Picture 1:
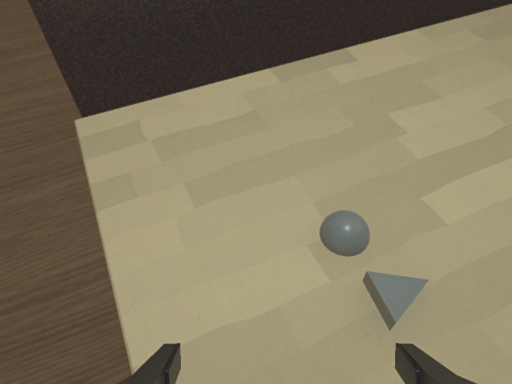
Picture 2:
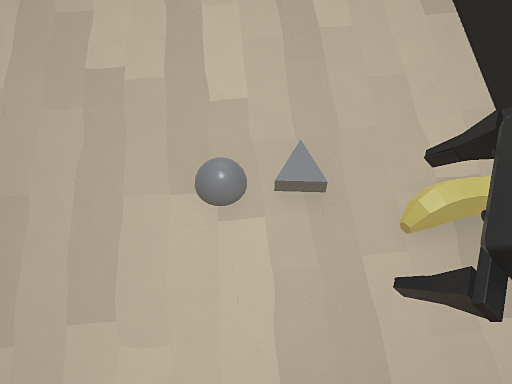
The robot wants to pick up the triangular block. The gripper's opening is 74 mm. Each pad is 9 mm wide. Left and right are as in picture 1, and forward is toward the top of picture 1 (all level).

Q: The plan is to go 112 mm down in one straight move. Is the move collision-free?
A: Yes
